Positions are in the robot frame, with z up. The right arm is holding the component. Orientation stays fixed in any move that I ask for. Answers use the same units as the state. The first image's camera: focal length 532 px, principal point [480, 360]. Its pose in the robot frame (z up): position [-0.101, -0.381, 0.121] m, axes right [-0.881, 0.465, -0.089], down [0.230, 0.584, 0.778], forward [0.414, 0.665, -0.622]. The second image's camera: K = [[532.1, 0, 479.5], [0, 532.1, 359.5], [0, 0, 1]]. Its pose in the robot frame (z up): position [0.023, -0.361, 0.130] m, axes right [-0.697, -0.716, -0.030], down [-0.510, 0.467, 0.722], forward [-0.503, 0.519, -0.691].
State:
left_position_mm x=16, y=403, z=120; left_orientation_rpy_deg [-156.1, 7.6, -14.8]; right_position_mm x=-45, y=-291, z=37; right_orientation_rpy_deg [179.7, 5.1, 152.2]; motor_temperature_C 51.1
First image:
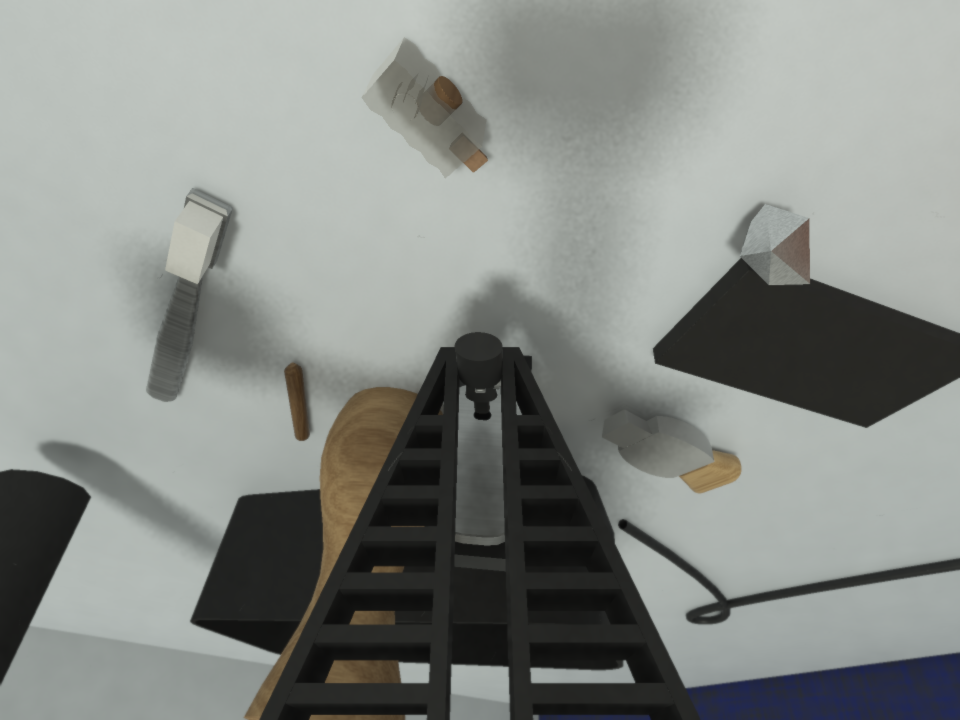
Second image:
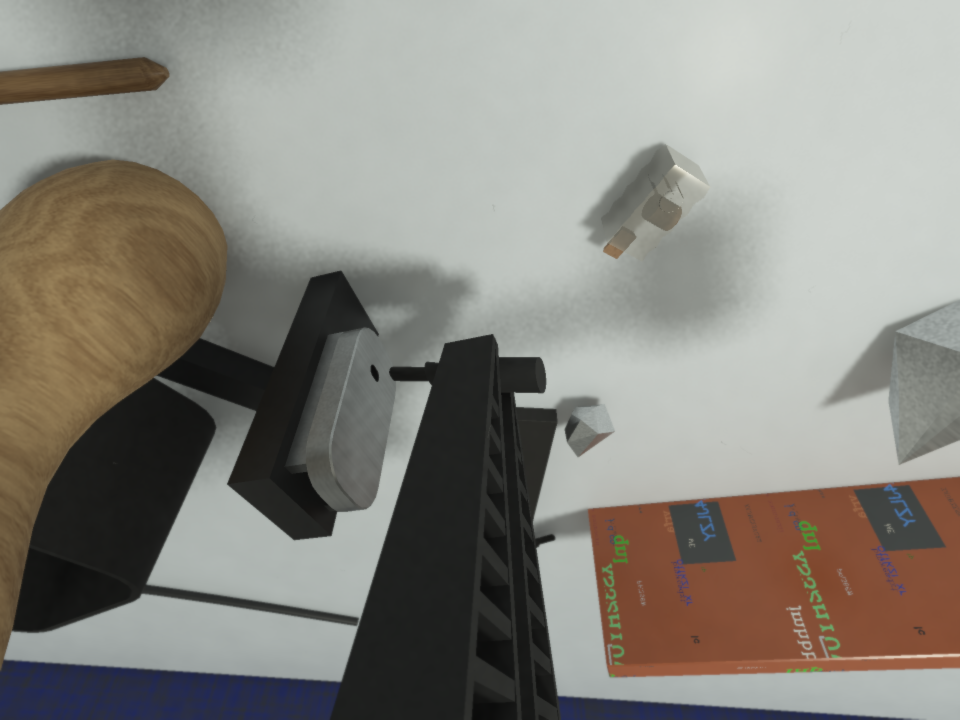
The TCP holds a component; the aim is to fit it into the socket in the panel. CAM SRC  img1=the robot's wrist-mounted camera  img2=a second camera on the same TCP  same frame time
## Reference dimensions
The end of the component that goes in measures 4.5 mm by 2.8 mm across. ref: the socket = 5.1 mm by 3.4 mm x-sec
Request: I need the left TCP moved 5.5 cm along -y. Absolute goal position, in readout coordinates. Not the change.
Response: x=16, y=348, z=120

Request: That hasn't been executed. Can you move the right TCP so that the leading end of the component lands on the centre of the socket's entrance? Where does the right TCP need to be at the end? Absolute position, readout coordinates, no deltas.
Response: x=-42, y=-286, z=35
